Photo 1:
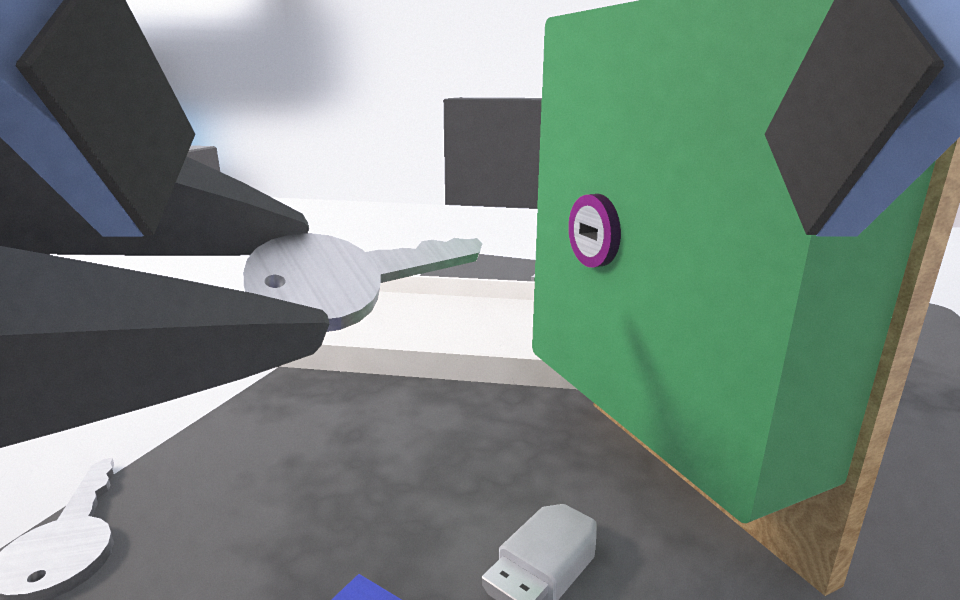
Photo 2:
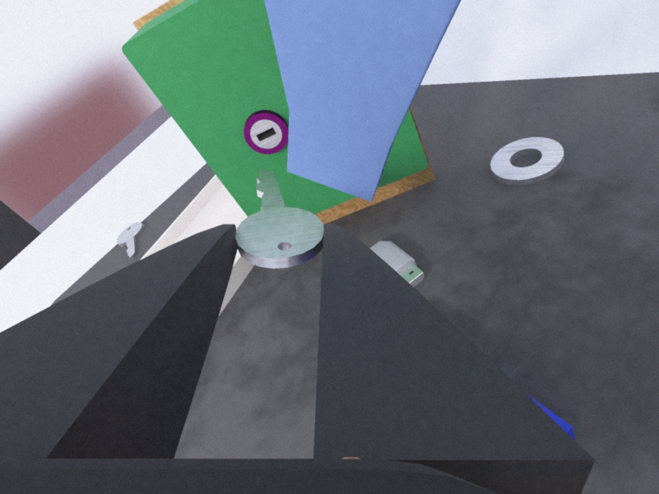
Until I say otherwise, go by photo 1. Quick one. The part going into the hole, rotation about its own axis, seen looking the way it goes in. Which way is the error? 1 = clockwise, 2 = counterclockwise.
1
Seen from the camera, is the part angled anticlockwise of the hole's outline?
No
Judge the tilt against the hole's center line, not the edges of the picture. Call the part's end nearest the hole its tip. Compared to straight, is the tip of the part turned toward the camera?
No
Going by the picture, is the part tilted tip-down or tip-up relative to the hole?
tip-up
